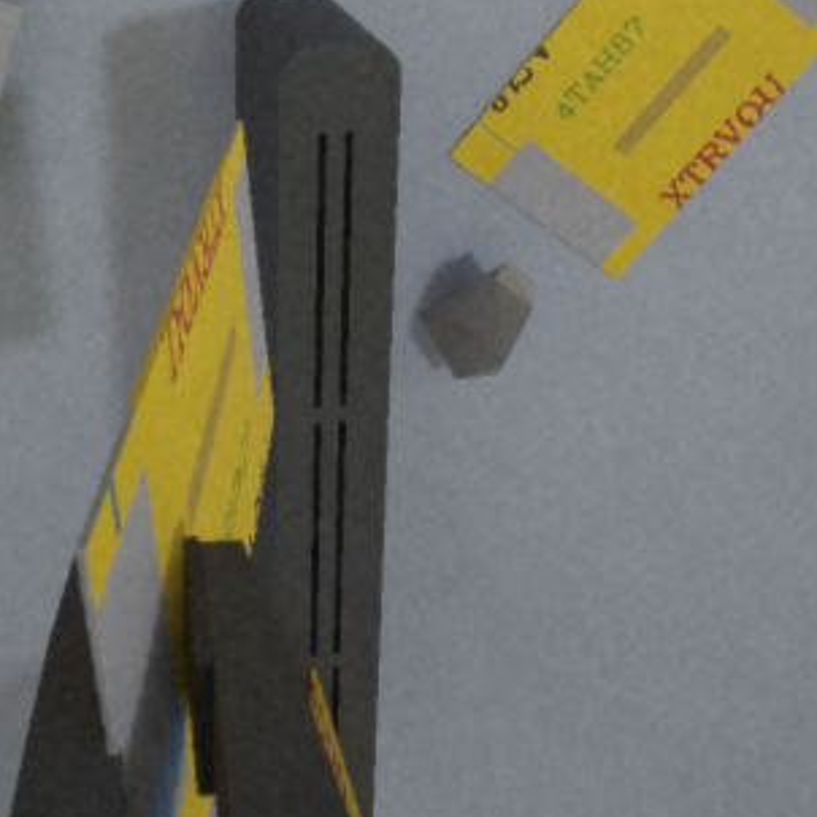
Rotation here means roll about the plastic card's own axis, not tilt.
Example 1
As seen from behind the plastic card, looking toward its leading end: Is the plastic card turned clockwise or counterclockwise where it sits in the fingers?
counterclockwise
